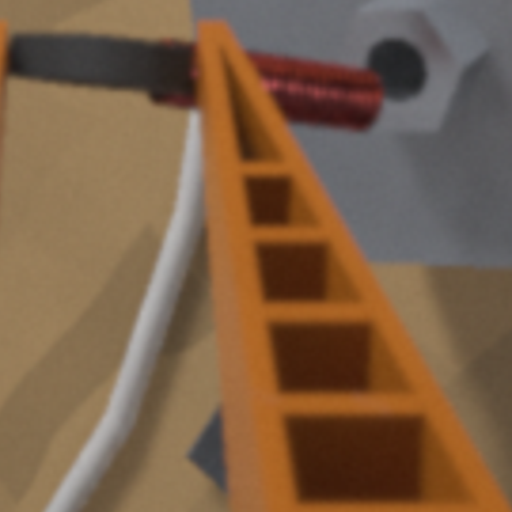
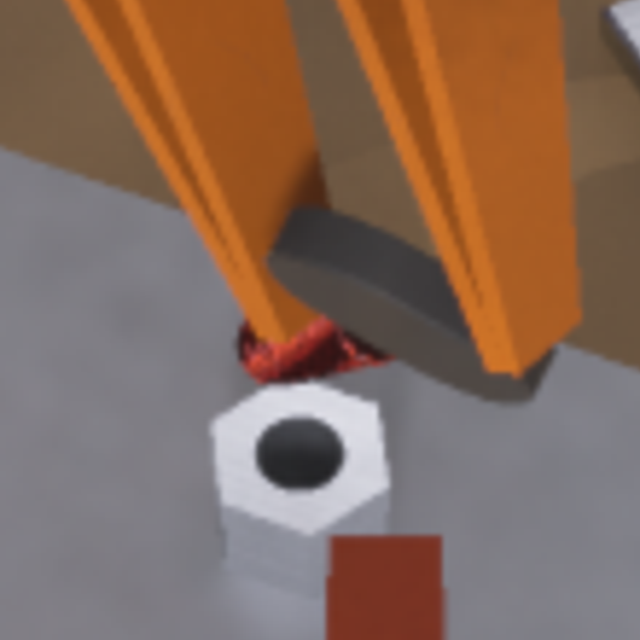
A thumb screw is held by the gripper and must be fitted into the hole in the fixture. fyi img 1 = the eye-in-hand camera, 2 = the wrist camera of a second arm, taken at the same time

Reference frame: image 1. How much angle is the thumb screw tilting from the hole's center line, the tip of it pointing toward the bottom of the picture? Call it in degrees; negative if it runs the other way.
15
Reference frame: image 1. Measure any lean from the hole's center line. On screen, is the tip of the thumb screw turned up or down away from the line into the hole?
down
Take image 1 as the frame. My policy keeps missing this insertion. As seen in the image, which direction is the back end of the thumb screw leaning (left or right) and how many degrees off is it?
Left, 30 degrees
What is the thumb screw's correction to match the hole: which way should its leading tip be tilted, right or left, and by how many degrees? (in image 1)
Left, 30 degrees
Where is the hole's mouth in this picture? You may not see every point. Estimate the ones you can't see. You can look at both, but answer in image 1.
(396, 69)
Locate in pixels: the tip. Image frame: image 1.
(364, 100)
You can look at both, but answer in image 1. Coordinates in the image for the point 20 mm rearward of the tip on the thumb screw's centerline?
(186, 75)
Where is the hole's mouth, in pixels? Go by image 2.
(300, 453)
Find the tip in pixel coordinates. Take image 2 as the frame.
(276, 345)
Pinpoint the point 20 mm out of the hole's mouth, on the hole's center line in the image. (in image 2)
(298, 289)
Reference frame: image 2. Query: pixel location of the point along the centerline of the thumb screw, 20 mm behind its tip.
(365, 320)
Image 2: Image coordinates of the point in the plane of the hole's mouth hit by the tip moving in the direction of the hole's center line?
(277, 448)
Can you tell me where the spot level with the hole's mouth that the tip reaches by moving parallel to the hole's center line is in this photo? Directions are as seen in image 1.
(411, 67)
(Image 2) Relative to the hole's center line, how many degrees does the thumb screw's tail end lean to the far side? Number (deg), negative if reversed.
-30
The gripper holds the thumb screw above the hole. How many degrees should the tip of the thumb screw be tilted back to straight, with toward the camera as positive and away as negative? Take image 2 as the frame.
+30°
